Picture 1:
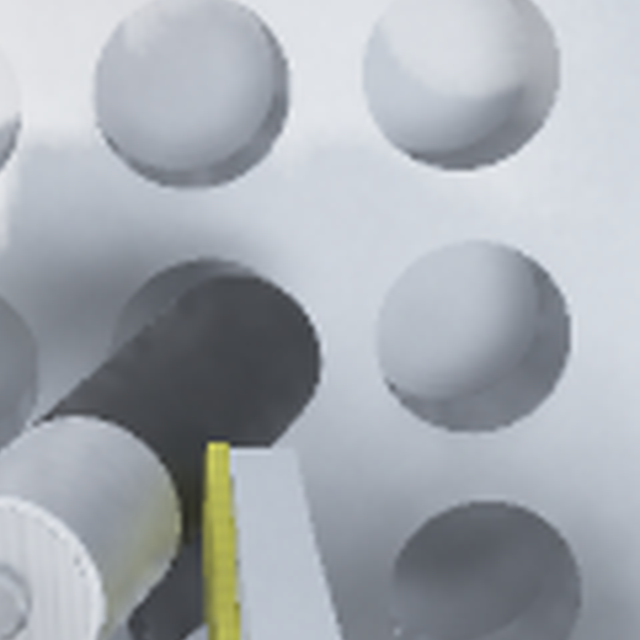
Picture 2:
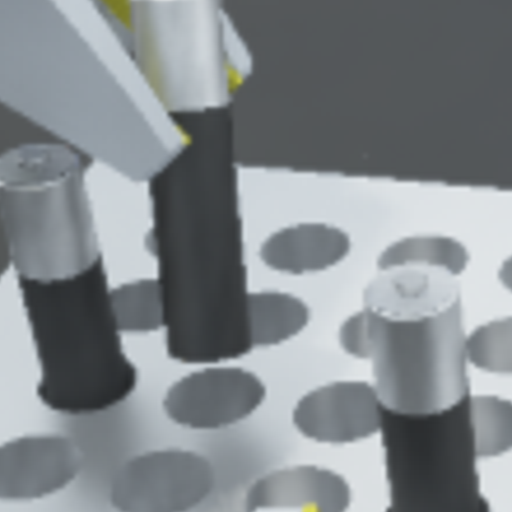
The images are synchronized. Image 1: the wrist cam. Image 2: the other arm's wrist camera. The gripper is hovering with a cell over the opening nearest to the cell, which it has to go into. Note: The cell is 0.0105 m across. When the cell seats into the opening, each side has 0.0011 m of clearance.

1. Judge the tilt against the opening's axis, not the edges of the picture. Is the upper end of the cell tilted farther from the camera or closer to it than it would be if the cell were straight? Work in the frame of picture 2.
farther
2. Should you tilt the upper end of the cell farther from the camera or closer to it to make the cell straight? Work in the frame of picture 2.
closer
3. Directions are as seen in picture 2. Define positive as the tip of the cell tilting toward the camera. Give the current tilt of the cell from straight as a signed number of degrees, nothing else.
20
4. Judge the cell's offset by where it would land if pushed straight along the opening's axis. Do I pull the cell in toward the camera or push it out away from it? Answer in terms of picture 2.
Push it out away from the camera, 2 mm.
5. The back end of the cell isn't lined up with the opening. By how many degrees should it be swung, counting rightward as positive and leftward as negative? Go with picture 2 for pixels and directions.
-5°
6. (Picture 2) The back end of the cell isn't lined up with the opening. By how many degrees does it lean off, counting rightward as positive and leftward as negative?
+5°
